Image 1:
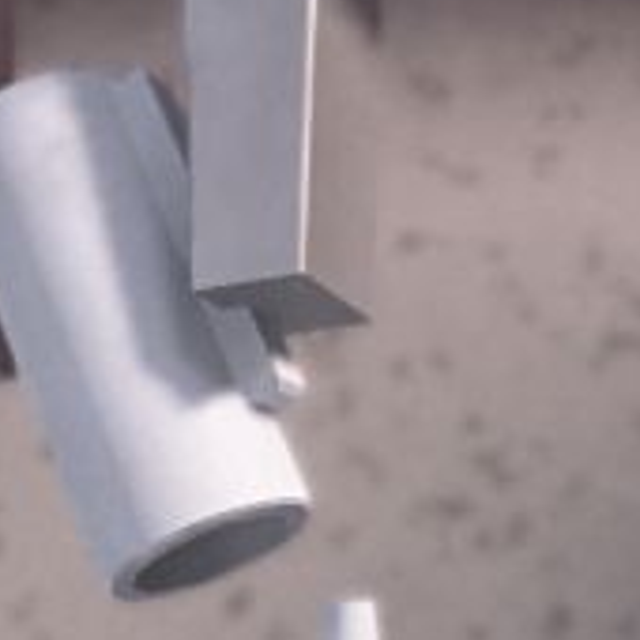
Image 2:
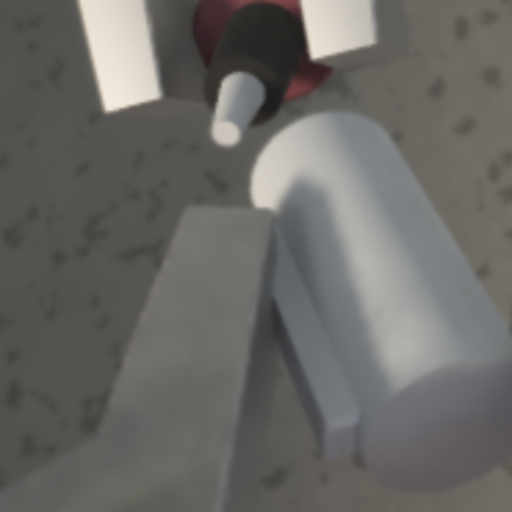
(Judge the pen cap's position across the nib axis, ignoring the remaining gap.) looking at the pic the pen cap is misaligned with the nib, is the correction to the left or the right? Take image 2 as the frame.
to the left

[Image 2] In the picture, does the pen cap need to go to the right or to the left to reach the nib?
It needs to go to the left.

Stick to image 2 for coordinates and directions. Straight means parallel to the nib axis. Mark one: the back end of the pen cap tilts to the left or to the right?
right

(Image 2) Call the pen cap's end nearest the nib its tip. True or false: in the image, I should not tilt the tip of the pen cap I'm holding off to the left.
True
